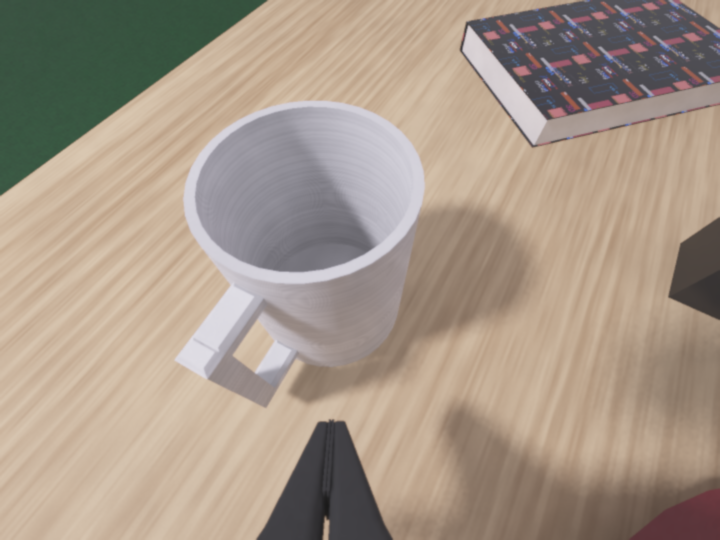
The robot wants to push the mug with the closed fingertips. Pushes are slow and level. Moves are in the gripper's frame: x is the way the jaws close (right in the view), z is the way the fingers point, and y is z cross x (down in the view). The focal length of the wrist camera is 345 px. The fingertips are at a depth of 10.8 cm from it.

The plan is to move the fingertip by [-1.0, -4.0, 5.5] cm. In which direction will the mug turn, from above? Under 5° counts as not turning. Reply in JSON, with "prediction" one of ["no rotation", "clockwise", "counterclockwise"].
{"prediction": "no rotation"}

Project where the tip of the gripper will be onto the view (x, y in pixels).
[310, 248]

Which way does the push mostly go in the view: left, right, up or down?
up

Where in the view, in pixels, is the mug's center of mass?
[316, 272]

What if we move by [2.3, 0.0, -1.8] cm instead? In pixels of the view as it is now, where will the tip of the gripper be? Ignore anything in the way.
[416, 487]

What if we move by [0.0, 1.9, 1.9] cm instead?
[338, 424]

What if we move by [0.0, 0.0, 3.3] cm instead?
[337, 363]

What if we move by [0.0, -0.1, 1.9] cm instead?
[335, 387]

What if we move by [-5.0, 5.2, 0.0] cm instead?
[209, 533]

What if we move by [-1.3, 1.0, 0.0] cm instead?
[295, 456]

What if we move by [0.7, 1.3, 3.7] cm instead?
[356, 379]
